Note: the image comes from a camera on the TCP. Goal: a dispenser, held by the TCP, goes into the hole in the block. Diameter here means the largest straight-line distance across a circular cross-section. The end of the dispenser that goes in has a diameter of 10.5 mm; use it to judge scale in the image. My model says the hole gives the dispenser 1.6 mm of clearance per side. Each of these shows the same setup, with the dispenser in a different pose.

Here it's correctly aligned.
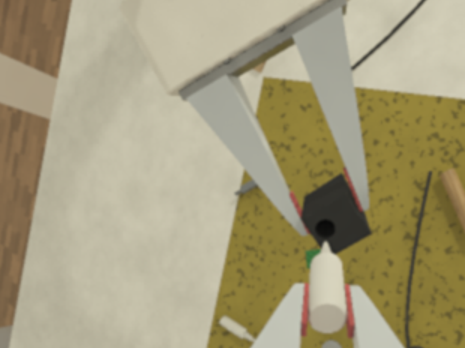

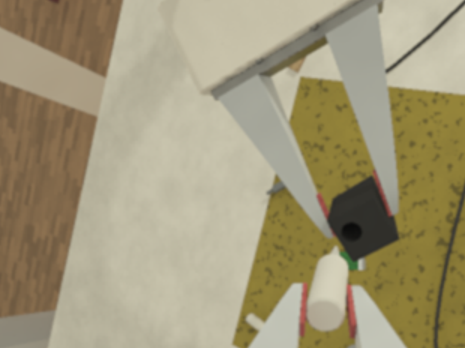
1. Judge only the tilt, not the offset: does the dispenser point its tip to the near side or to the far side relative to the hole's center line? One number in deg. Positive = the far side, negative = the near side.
+3
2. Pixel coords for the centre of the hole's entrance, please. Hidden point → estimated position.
[351, 232]
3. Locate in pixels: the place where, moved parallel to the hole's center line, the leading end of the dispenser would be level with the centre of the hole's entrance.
[337, 235]

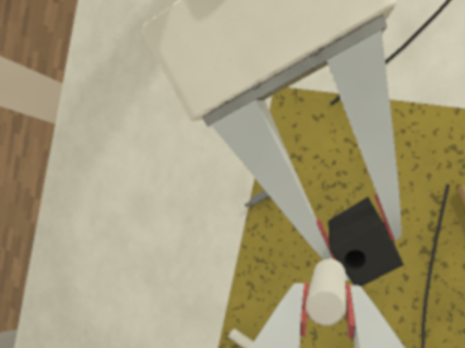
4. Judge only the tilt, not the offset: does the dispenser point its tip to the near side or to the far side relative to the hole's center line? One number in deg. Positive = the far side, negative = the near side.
+12
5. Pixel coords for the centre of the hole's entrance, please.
[355, 259]
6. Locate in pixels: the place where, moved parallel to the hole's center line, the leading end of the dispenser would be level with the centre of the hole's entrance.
[330, 256]

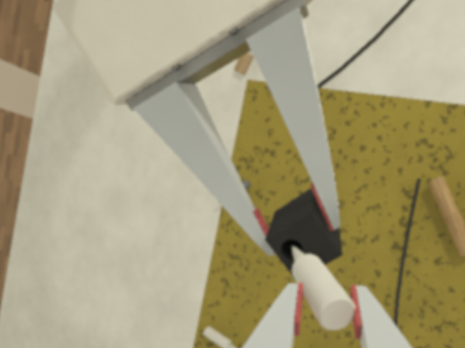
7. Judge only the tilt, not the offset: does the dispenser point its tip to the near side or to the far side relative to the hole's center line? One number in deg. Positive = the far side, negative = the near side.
+6
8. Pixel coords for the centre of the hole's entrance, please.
[291, 249]
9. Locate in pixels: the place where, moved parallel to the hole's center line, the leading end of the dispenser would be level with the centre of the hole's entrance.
[293, 247]
